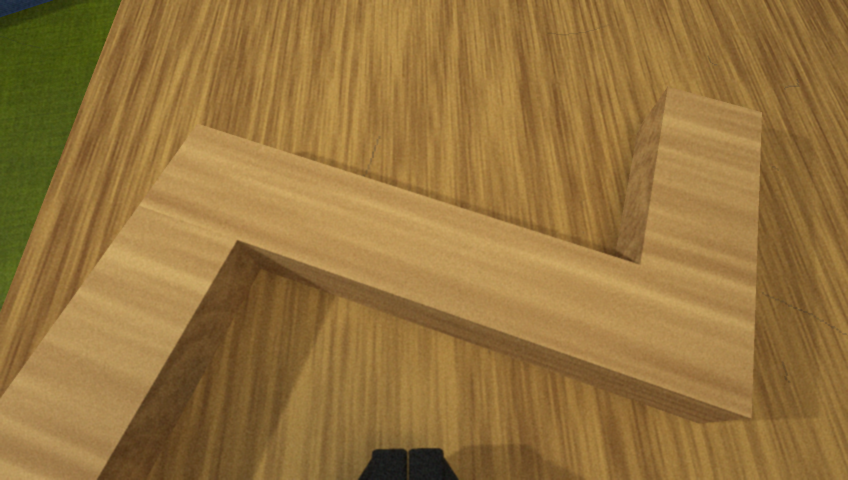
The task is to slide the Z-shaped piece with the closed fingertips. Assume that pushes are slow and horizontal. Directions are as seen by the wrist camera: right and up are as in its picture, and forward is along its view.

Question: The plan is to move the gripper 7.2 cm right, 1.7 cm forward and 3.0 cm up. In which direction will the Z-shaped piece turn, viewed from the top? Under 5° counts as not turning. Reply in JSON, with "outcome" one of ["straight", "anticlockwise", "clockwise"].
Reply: {"outcome": "anticlockwise"}
